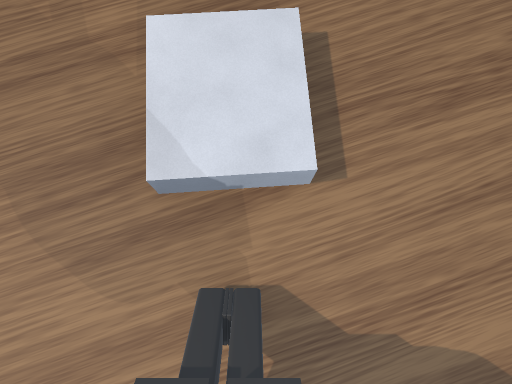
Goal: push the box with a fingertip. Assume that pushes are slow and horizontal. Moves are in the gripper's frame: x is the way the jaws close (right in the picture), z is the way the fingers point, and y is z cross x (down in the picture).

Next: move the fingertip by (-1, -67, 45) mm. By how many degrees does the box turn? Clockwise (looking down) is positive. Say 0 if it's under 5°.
0

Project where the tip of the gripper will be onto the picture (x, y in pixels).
(230, 136)
